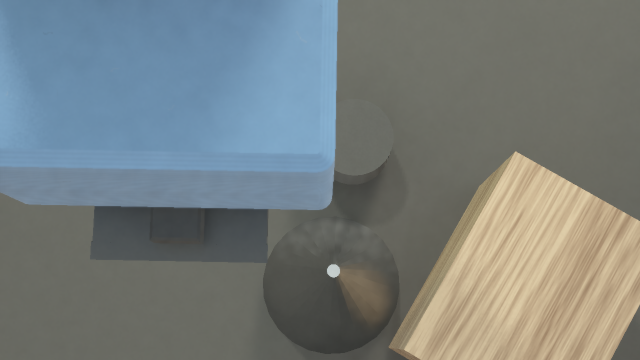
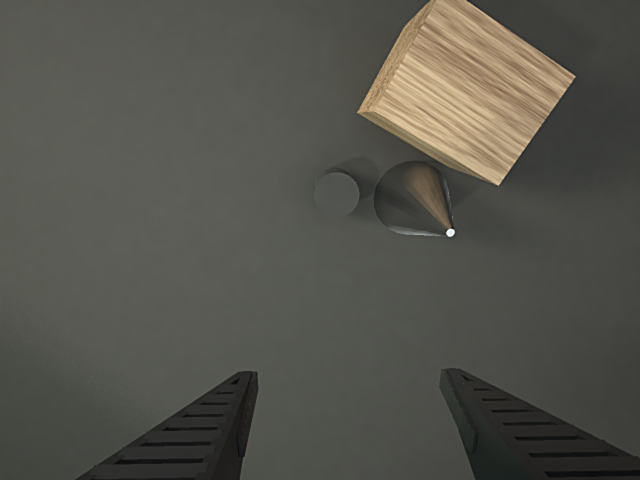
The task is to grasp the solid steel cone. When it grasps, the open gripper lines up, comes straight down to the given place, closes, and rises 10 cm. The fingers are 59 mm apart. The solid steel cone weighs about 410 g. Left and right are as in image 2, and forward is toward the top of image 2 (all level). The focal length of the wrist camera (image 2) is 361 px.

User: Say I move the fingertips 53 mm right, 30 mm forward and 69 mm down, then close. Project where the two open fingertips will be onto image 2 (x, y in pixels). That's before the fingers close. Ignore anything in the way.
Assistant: (387, 229) and (510, 227)

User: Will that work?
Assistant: Yes.

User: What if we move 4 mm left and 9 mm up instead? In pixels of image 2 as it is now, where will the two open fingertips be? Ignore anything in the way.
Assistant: (240, 399) and (435, 397)

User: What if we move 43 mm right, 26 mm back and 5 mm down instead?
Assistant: (383, 430) and (545, 427)

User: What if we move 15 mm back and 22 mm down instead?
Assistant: (268, 372) and (417, 370)

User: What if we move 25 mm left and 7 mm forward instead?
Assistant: (176, 362) and (363, 360)

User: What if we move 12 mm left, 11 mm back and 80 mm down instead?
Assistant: (258, 294) and (367, 293)

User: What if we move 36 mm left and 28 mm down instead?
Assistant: (178, 331) and (327, 330)
